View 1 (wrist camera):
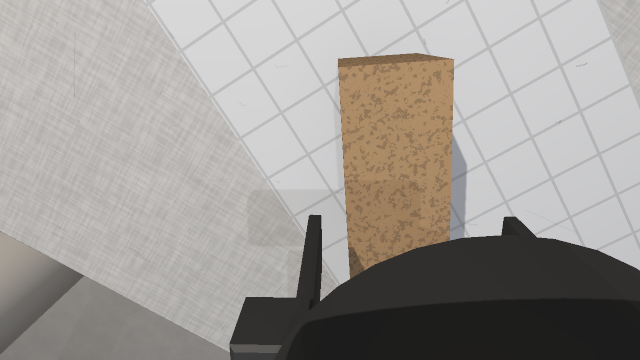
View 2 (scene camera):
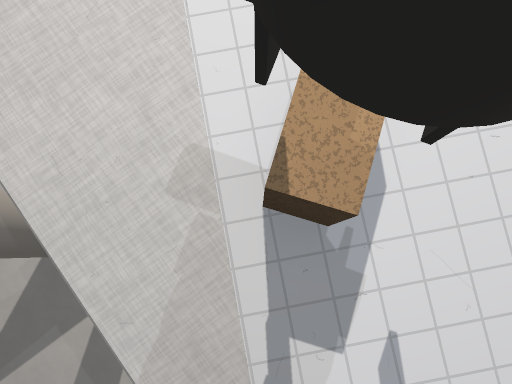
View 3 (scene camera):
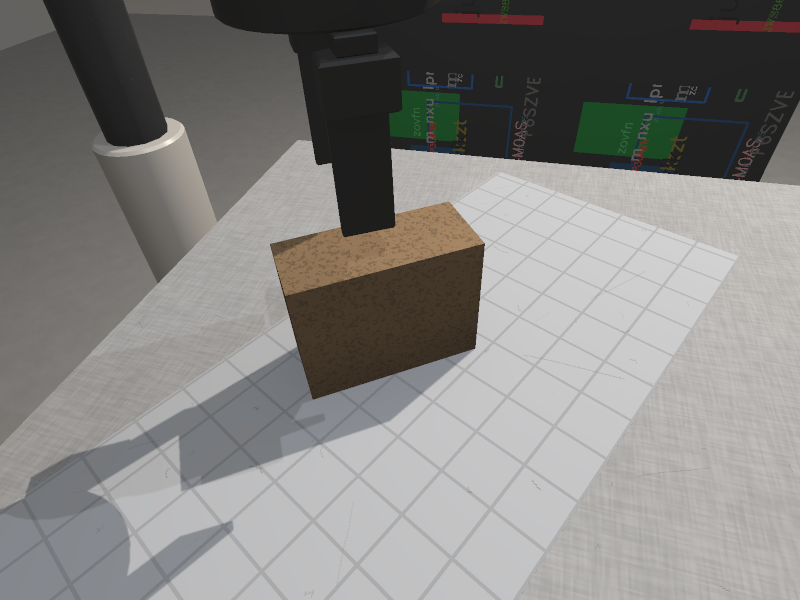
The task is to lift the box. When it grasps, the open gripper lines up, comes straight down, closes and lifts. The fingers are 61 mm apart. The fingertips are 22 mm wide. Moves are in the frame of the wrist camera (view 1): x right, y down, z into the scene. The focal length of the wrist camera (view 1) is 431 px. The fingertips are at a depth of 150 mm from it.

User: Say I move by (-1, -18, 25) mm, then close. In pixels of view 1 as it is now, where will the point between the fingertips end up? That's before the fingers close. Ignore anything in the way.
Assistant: (395, 190)

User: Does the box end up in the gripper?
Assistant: No.
